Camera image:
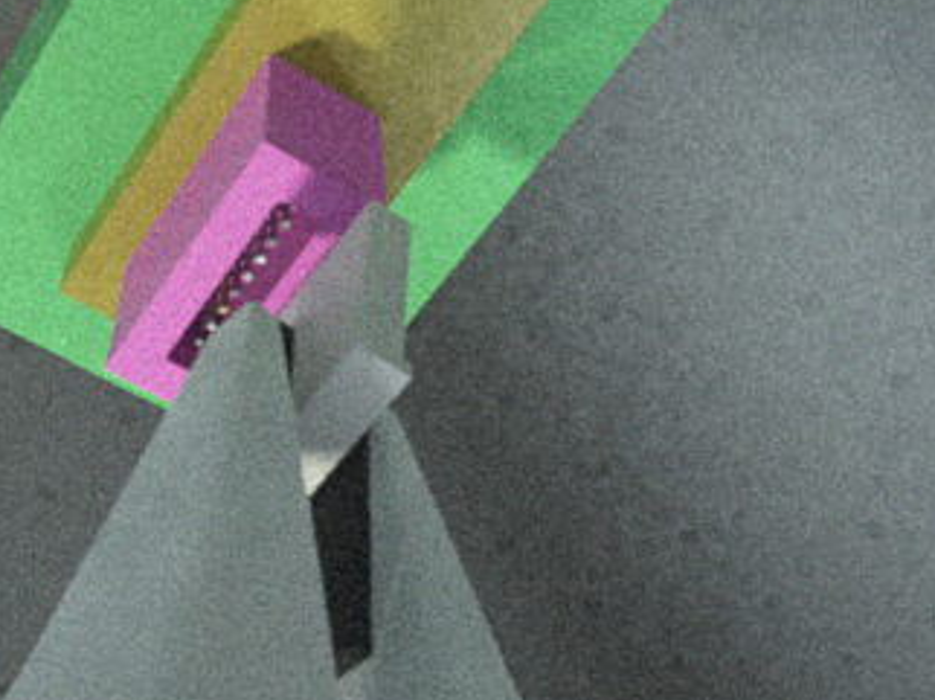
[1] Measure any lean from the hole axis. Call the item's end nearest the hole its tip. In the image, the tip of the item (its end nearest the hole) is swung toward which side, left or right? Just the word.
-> right

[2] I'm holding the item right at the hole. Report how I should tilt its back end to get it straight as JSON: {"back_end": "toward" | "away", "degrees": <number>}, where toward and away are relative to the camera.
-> {"back_end": "away", "degrees": 2.2}

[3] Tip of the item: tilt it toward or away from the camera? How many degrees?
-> Toward, 2.2°

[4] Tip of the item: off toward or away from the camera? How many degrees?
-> Away, 2.2°

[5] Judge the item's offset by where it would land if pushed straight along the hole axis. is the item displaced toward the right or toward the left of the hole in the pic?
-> toward the right

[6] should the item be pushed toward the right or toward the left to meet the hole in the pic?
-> toward the left

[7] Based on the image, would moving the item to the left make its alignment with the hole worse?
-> No

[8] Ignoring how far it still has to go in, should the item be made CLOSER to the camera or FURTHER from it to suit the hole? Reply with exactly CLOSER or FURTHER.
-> FURTHER

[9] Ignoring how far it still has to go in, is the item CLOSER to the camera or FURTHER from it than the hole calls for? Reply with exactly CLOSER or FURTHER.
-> CLOSER

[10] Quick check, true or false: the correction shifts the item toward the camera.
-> False

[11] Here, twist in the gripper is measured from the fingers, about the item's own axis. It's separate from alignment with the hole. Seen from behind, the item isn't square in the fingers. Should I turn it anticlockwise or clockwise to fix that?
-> clockwise
